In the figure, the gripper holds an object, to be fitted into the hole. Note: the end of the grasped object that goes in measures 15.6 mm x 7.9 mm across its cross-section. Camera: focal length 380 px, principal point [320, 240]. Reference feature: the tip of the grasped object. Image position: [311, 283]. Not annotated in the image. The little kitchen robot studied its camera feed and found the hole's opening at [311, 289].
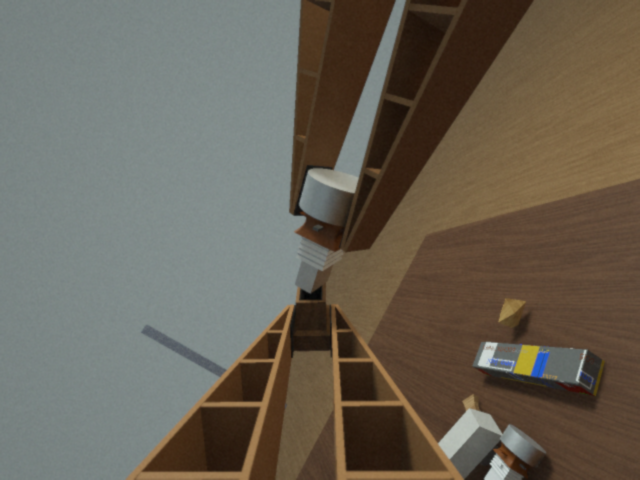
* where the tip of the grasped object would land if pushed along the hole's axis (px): [311, 287]
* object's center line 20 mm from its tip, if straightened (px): [310, 240]

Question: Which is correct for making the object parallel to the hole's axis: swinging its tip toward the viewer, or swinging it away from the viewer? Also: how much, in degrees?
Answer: toward, 1°

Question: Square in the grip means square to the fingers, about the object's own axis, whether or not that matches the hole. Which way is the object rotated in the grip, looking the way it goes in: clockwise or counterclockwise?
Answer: counterclockwise

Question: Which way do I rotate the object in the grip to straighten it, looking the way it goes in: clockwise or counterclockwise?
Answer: clockwise
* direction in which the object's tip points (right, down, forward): [-0.27, 0.89, 0.37]
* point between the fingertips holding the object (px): [327, 230]
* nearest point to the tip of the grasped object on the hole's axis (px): [311, 285]

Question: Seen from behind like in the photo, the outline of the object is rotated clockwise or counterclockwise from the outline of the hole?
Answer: clockwise

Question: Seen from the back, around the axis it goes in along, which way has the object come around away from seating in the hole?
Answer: Clockwise

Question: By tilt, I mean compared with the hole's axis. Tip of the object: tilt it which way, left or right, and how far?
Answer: 17° to the right

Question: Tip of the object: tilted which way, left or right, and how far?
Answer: 17° to the left
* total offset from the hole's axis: 1.7 mm
